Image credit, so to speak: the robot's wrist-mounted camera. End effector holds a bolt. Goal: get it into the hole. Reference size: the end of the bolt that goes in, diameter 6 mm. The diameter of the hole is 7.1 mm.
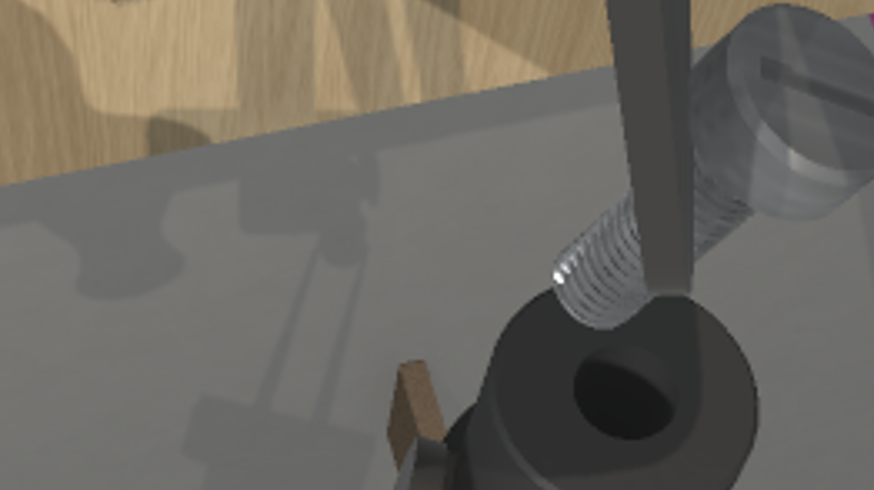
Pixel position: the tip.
(592, 287)

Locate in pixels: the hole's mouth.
(626, 391)

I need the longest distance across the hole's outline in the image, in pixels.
108

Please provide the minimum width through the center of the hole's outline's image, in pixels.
92

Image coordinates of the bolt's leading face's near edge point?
(578, 322)

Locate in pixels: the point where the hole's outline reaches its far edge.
(643, 349)

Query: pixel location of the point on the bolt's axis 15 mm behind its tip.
(719, 176)

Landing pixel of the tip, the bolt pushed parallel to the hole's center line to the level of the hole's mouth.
(557, 377)

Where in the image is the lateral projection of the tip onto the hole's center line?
(664, 303)

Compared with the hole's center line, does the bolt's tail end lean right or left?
Right

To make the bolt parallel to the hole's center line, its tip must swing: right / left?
Right

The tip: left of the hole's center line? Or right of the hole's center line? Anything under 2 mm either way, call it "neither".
Left

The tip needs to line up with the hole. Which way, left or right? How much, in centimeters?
0.45 cm right
